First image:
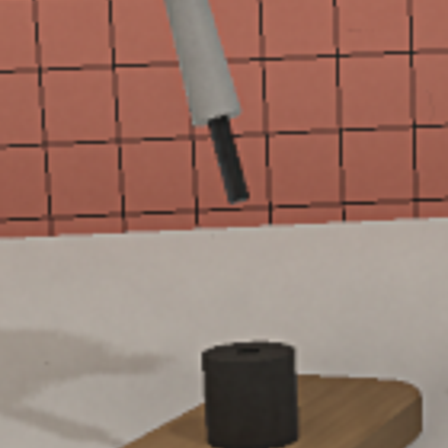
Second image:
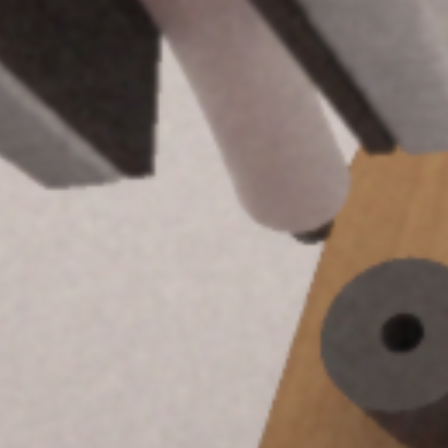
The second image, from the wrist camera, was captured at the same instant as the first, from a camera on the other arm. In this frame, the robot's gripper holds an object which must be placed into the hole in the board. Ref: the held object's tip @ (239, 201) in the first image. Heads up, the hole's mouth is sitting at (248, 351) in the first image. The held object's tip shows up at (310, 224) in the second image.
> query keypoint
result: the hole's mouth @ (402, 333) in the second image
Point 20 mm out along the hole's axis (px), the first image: (242, 237)
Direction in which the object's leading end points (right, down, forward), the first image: [0.26, 0.97, -0.05]
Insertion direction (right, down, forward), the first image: [0.05, 0.99, 0.16]
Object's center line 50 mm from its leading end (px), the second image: (230, 30)
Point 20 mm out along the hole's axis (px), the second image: (334, 260)
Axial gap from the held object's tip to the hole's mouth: 26.3 mm
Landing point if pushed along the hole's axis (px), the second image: (402, 323)
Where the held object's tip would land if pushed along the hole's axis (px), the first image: (247, 352)

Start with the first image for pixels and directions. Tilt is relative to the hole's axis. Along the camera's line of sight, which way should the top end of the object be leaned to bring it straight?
Toward the camera

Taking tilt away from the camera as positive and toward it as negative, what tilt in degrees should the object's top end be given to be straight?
-12.1°

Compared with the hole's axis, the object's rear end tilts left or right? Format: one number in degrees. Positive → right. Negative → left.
-11.9

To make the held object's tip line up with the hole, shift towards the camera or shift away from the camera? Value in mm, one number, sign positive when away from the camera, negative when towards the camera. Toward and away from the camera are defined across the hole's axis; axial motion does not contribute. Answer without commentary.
+1.0
